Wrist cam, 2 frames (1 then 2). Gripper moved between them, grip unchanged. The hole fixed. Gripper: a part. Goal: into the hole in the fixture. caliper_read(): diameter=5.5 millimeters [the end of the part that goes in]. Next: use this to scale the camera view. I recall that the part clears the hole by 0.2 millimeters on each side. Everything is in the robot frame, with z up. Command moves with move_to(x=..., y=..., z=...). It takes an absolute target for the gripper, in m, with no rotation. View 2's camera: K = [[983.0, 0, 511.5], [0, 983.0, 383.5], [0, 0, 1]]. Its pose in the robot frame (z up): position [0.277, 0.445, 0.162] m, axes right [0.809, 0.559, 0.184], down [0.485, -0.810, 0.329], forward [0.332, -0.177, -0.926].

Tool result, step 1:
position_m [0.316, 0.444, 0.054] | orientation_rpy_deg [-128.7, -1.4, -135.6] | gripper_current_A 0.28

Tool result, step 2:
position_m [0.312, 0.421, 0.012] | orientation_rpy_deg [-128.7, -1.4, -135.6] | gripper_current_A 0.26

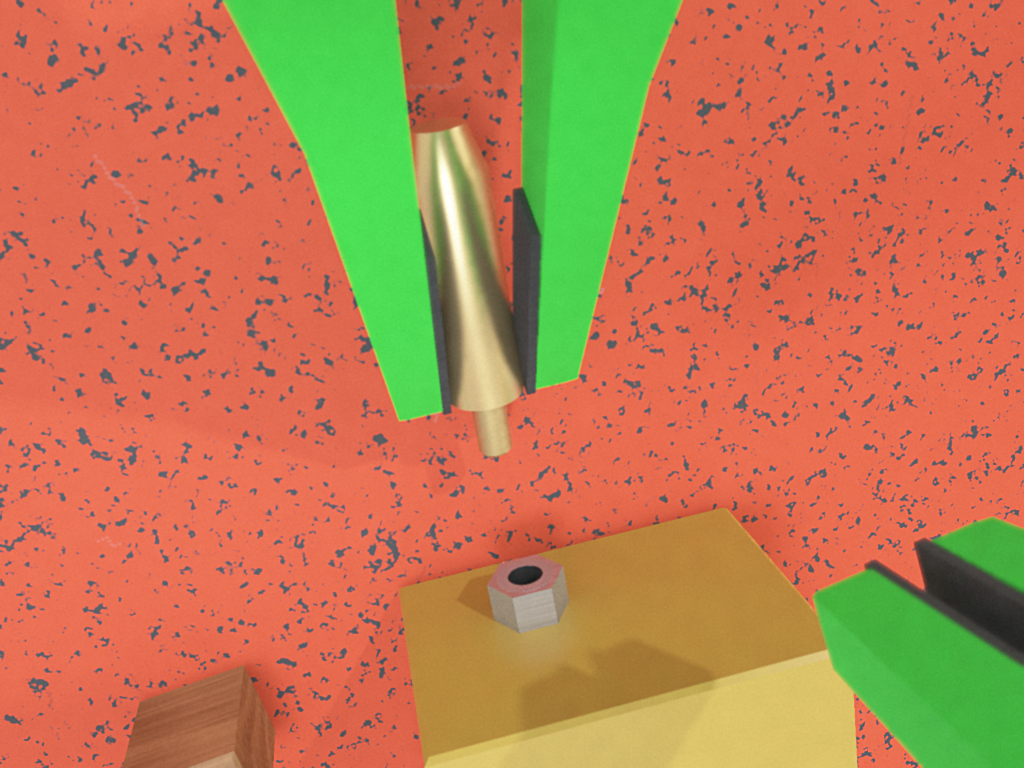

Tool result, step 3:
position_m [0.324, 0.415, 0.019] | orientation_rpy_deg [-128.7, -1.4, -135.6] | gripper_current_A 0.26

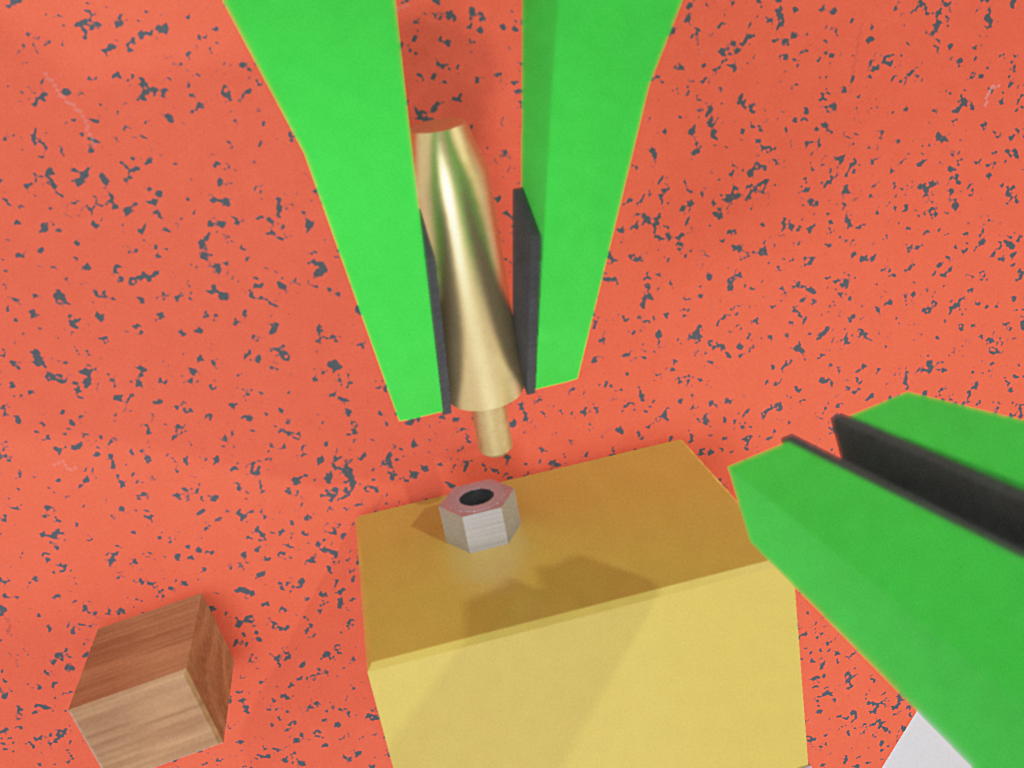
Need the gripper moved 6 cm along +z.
move_to(x=0.324, y=0.415, z=0.079)
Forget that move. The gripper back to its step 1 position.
move_to(x=0.316, y=0.444, z=0.054)
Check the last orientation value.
[-128.7, -1.4, -135.6]
